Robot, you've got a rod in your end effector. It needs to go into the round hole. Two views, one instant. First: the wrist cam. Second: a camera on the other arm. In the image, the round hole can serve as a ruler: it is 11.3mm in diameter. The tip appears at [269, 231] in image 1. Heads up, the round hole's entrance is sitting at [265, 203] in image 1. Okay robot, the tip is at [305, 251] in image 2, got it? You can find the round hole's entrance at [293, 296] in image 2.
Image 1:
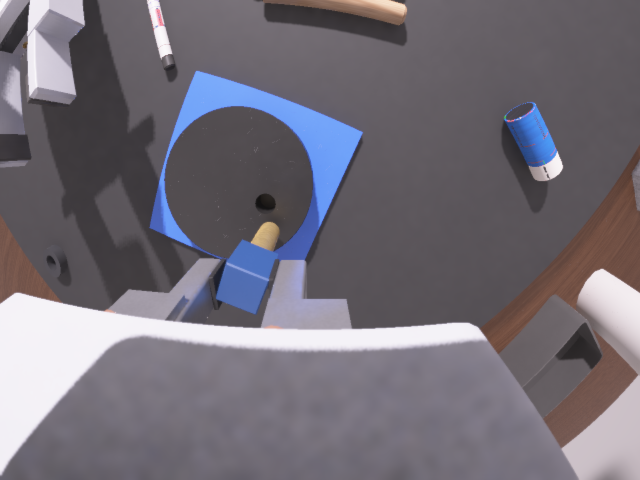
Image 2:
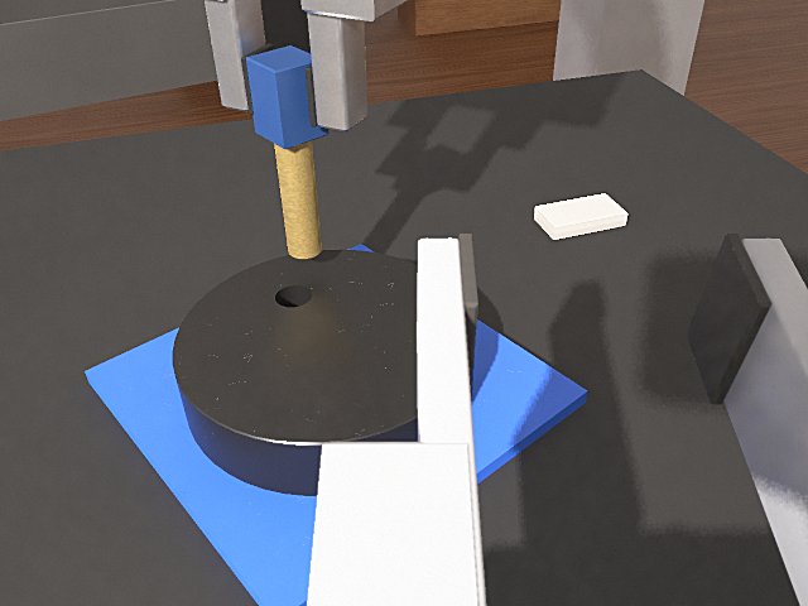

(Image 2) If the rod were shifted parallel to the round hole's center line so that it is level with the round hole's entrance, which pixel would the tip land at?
[307, 271]

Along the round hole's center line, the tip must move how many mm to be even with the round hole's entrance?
7.8 mm

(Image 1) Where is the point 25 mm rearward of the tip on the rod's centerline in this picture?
[261, 248]

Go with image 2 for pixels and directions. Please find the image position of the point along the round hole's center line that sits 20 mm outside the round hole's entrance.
[286, 241]

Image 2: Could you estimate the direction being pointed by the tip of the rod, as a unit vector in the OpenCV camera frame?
[0.01, 0.80, 0.60]

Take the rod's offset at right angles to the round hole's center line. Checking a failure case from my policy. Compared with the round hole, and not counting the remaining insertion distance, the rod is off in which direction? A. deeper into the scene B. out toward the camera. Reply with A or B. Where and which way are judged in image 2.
A

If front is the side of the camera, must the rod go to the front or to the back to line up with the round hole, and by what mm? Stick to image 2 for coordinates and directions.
To the front, 12.3 mm.

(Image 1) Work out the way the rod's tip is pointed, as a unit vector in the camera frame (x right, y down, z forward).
[-0.02, -0.34, 0.94]

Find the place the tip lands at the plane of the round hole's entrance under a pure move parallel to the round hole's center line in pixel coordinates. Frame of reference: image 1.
[271, 227]

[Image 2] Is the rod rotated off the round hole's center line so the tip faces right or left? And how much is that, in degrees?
0 degrees

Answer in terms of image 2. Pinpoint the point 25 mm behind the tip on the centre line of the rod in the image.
[297, 180]

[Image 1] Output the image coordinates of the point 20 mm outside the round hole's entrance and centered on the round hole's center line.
[258, 213]

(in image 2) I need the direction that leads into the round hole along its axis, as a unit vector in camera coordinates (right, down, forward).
[0.01, 0.80, 0.60]
